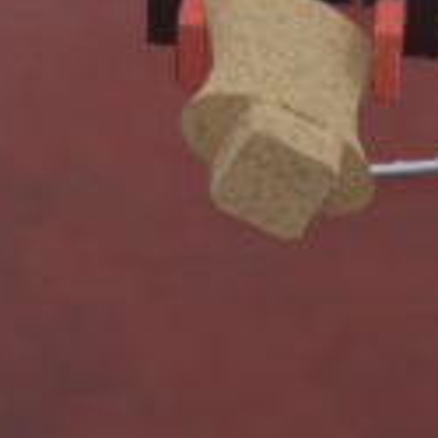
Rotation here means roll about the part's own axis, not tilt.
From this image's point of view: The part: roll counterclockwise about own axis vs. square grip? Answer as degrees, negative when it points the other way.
-26.4
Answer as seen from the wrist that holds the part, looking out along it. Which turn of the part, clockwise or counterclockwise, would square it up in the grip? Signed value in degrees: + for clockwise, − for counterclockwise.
26.4
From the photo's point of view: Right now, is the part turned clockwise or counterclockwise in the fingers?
clockwise
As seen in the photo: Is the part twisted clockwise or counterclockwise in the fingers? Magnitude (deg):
26.4 deg clockwise
